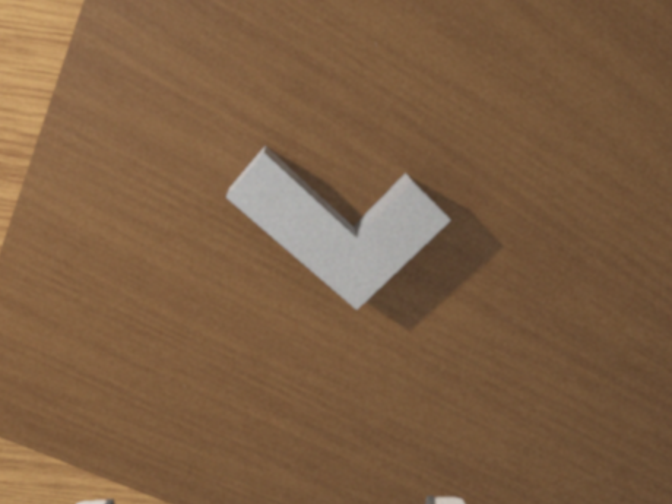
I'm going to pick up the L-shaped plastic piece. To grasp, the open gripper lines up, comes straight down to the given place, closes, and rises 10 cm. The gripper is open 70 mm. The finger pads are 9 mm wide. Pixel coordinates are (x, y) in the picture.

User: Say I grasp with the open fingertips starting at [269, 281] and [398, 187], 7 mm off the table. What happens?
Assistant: A finger hits the L-shaped plastic piece on the way in.
